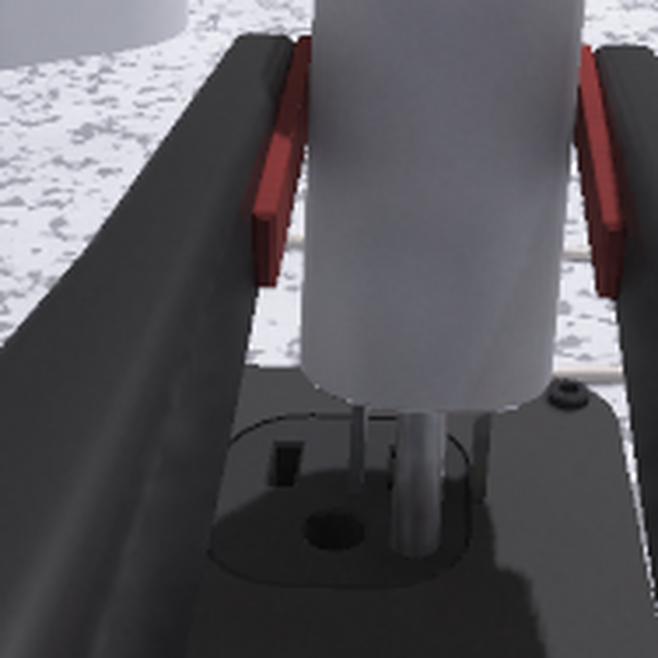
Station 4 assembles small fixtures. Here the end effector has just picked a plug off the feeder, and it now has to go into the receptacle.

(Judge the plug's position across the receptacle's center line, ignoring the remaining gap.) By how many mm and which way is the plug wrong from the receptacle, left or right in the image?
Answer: 7.7 mm right
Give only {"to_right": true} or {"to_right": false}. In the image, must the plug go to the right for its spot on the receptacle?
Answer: {"to_right": false}
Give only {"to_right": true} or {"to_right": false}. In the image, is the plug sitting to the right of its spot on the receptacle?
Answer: {"to_right": true}
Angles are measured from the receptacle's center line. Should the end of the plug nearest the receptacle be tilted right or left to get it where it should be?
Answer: right
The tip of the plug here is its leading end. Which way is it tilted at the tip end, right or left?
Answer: left
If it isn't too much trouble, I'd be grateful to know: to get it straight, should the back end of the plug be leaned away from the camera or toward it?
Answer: Toward
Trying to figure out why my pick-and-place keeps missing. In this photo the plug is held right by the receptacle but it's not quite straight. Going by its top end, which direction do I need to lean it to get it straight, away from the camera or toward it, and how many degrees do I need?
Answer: Toward the camera, 2°
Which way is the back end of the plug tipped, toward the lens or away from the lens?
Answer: Away from the lens
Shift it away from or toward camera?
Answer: Away
